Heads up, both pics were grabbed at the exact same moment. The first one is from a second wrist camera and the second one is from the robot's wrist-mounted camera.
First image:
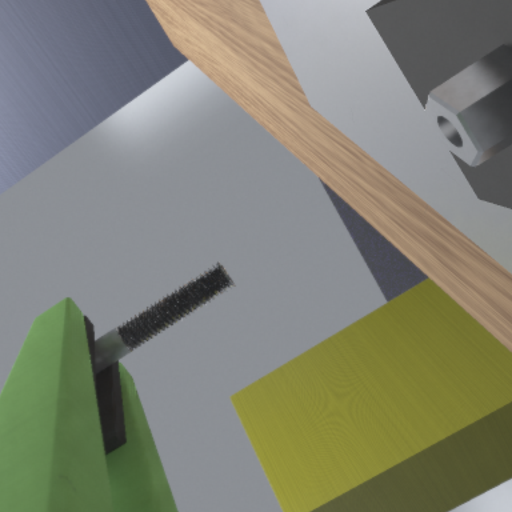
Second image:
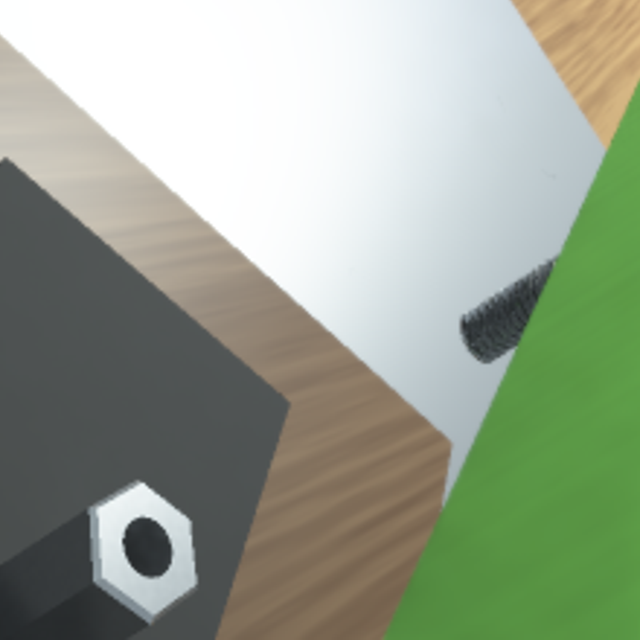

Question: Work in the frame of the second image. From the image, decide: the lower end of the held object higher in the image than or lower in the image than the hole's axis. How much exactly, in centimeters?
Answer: 0.00 cm
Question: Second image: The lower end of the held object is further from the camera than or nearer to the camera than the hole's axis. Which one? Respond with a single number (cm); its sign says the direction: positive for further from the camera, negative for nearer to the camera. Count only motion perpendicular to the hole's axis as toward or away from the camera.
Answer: -0.01
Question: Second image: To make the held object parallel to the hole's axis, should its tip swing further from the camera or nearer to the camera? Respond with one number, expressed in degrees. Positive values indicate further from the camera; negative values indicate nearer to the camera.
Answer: 0.0
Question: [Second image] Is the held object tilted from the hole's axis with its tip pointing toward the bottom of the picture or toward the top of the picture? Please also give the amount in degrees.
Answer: 0.0°
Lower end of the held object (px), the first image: (227, 273)
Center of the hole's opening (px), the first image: (449, 131)
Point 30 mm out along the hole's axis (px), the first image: (237, 266)
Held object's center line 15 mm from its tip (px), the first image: (131, 334)
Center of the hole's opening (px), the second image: (148, 547)
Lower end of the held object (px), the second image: (476, 339)
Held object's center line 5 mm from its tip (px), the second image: (531, 303)
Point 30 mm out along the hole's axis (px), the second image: (459, 348)
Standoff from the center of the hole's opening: 3.15 cm
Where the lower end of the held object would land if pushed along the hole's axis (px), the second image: (147, 547)
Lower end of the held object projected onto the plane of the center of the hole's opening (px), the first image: (450, 131)
